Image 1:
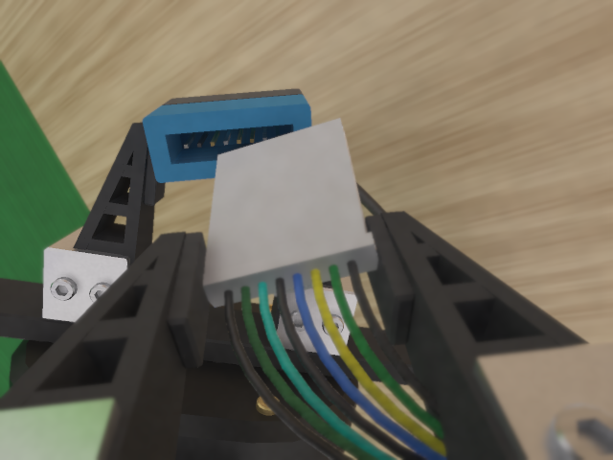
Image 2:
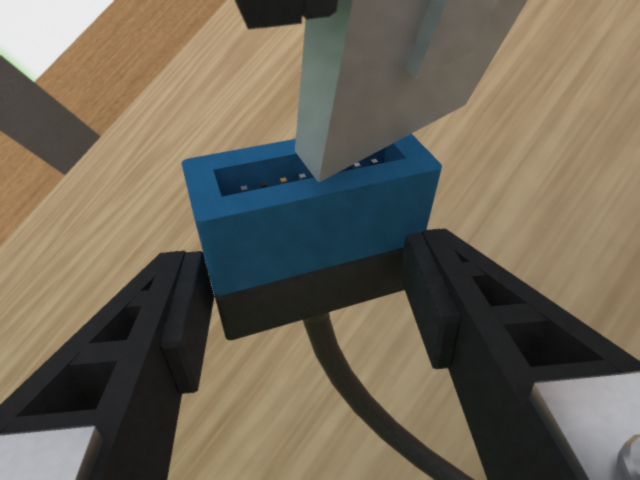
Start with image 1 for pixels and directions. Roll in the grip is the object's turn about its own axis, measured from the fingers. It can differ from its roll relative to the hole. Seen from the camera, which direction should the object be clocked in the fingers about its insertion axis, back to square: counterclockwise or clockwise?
clockwise

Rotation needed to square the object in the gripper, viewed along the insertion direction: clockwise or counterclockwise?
Clockwise

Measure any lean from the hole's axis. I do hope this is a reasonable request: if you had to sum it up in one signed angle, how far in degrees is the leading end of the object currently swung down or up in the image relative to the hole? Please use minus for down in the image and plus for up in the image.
+22°

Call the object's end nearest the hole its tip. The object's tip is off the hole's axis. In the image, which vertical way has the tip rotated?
Up

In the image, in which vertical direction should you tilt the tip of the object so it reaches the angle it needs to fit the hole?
Down

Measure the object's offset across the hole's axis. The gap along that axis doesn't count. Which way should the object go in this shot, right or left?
It should go left.

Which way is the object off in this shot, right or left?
It's off to the right.

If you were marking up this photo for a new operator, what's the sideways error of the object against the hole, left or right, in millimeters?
Right, 9.3 mm

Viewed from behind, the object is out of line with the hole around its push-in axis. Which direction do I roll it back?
Clockwise
